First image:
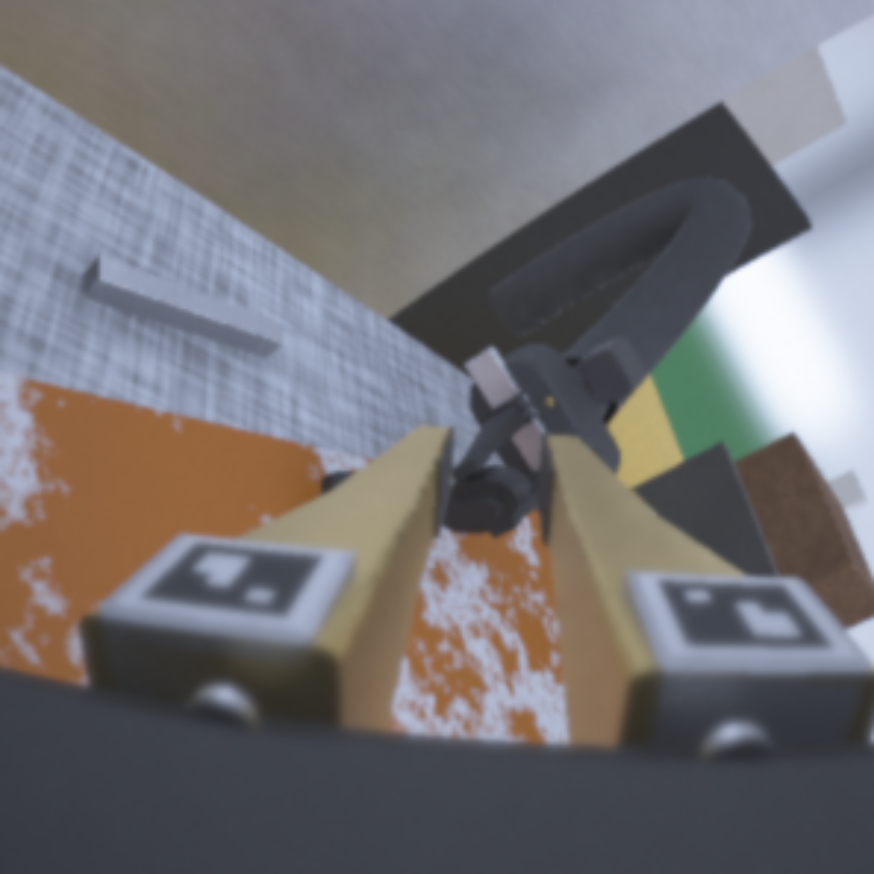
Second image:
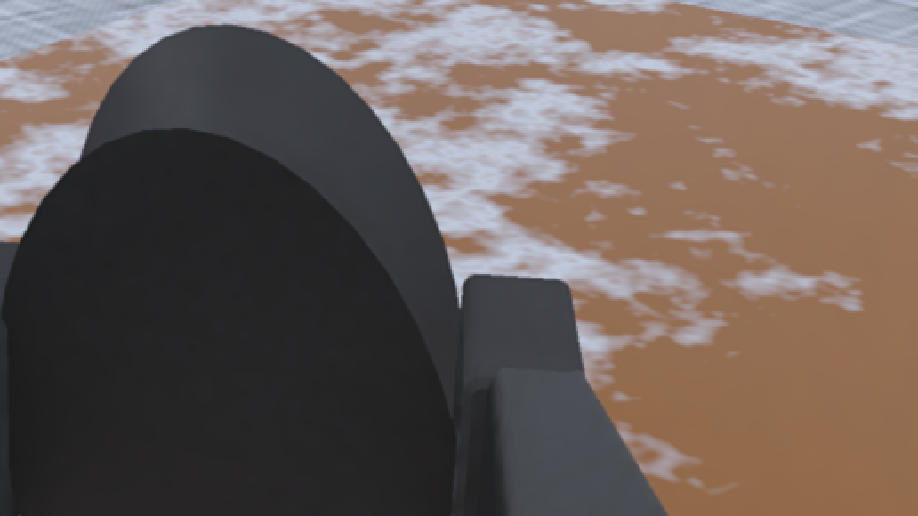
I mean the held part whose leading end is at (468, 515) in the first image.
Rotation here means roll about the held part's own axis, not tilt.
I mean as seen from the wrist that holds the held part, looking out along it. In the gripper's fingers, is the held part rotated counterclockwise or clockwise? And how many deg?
Counterclockwise, 15°
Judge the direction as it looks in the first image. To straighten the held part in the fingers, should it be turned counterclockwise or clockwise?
Counterclockwise
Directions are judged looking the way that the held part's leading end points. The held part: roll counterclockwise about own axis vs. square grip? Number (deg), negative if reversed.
15
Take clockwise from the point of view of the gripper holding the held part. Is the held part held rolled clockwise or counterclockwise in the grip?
Counterclockwise
